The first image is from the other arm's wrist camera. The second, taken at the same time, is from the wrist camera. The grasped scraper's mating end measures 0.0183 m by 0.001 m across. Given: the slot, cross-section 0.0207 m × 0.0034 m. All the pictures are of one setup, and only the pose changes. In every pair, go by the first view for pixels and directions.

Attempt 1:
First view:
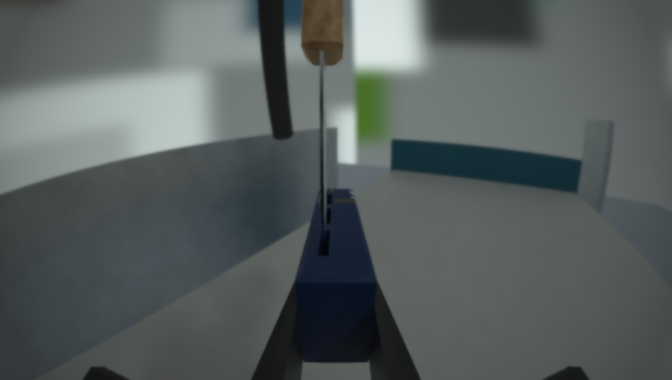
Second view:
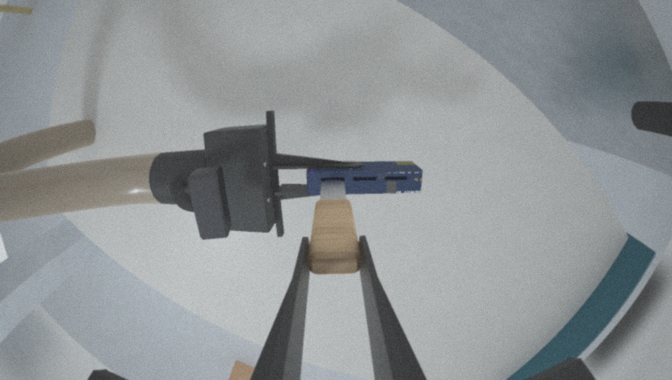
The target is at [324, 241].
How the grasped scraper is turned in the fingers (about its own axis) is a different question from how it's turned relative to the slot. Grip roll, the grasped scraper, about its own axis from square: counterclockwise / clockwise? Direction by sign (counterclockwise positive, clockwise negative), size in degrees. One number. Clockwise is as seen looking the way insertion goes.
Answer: 0
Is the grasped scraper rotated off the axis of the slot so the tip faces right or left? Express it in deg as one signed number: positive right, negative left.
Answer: 0
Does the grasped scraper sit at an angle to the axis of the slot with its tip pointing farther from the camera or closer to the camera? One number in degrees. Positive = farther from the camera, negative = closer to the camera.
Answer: 0
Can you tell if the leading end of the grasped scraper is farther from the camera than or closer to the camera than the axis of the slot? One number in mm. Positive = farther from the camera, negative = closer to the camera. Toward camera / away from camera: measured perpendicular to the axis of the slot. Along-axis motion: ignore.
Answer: 0
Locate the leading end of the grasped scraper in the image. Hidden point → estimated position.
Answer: [324, 234]
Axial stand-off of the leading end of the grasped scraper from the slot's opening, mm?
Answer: 3 mm

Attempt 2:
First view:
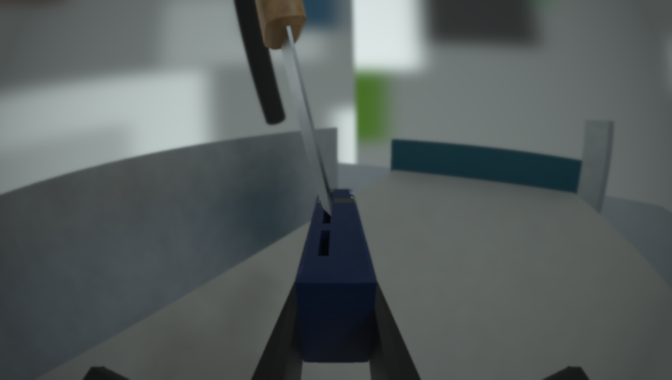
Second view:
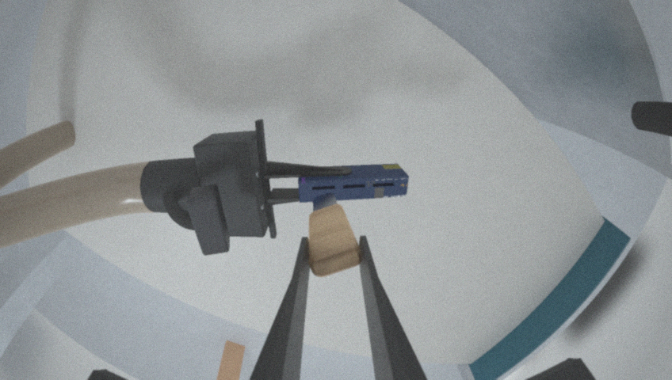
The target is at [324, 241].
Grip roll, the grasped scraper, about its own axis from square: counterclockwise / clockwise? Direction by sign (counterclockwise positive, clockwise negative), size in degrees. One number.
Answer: +17
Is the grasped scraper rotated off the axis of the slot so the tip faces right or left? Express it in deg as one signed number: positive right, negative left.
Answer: +13
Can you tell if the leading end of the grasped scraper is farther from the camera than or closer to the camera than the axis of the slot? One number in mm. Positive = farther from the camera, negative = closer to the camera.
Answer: -2
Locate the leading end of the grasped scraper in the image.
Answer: [327, 211]
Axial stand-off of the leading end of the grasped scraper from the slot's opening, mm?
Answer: 11 mm

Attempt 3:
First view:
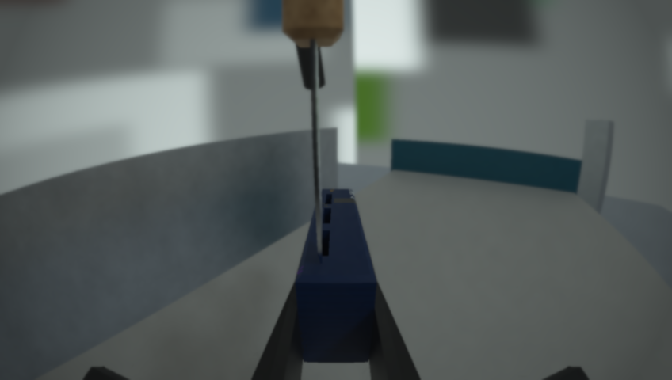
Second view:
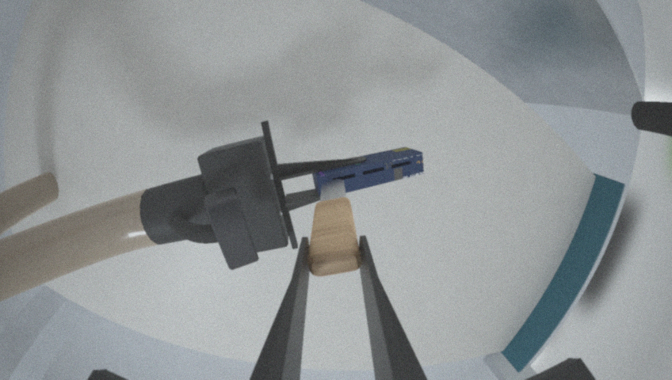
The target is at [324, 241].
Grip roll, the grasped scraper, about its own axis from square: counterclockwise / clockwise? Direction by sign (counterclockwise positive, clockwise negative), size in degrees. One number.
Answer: +11
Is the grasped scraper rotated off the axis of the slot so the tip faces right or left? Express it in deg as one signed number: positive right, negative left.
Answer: +1
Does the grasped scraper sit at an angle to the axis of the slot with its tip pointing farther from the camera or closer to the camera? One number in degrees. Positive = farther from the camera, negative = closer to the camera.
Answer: +13
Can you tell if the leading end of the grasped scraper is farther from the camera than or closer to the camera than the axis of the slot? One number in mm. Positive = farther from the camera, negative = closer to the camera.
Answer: -10
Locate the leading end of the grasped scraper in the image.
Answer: [321, 251]
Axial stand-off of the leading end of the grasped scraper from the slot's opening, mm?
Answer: 2 mm
